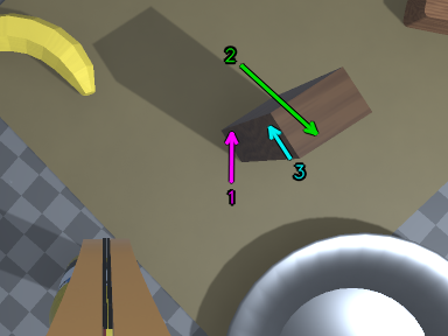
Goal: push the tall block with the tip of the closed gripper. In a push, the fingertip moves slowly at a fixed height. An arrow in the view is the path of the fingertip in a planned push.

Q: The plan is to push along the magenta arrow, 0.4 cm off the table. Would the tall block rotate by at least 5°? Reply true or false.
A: true
